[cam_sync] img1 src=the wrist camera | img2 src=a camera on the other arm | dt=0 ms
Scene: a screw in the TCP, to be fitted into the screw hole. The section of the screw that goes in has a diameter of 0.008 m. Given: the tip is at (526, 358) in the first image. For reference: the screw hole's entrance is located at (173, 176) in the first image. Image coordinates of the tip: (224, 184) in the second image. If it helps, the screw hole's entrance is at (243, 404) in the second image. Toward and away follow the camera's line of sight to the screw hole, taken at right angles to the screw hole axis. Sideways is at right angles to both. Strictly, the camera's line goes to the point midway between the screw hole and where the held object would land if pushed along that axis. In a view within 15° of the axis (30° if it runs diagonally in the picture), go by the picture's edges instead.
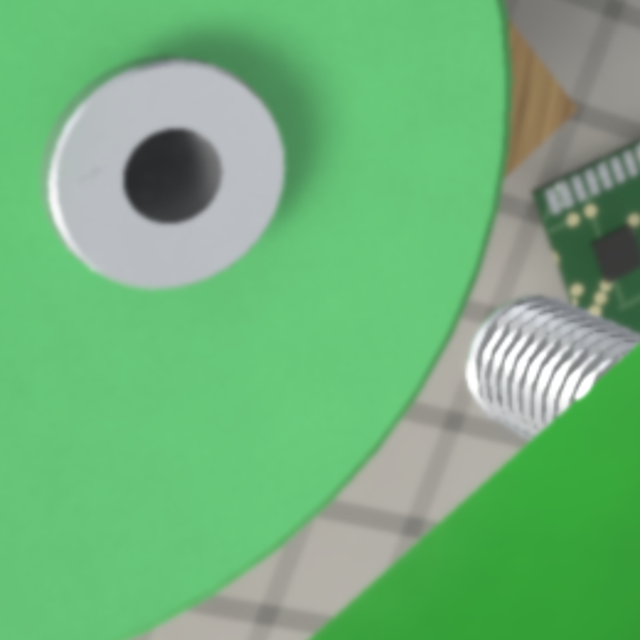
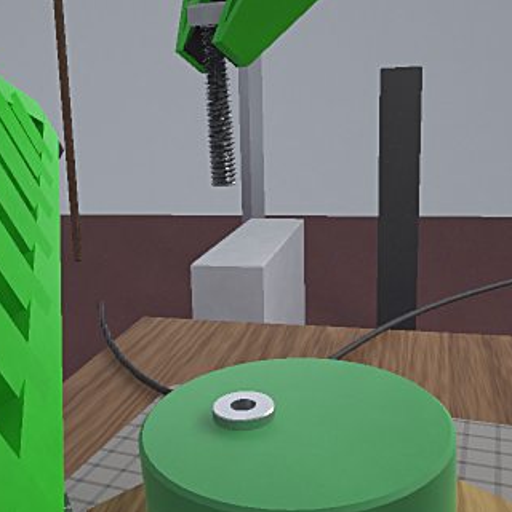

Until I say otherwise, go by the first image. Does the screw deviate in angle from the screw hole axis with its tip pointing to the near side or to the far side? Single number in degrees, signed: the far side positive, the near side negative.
2
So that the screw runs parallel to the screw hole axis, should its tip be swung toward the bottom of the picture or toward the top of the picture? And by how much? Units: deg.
1° up
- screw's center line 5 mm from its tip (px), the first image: (561, 376)
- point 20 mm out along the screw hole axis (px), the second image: (238, 348)
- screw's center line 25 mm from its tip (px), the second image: (218, 100)
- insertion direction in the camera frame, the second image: [0.10, 0.96, 0.25]
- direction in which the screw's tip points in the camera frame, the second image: [0.08, 0.96, 0.28]
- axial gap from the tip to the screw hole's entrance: 74 mm
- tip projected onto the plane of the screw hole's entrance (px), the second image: (243, 406)
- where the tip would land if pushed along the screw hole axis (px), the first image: (171, 162)
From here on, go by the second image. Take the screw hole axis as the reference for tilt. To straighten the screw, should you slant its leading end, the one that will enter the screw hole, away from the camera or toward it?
toward
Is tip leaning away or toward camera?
away
